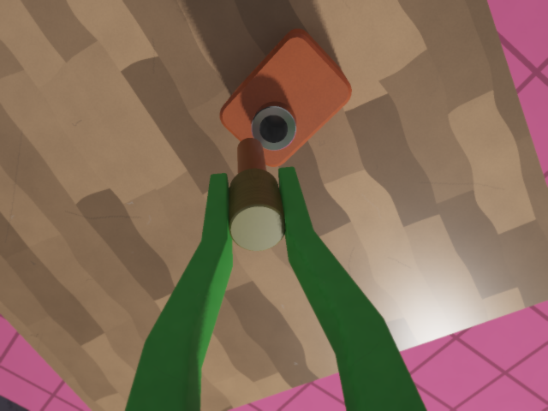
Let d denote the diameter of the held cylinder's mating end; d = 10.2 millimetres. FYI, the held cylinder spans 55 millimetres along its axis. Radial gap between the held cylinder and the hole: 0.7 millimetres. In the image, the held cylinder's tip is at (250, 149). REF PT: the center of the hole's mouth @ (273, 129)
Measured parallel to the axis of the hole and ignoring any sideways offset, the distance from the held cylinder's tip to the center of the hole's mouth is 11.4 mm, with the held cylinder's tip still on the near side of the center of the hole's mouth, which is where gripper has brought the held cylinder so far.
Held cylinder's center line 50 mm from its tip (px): (257, 220)
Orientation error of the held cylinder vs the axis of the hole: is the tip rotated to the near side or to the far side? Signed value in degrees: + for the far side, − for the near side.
-4.5
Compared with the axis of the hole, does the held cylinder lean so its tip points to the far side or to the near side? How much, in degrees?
Near side, 4.5°
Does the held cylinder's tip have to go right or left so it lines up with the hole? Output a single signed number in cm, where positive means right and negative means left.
0.65
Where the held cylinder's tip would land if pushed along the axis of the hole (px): (253, 141)
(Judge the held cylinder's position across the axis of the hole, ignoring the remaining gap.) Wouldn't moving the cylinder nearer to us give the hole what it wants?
Yes
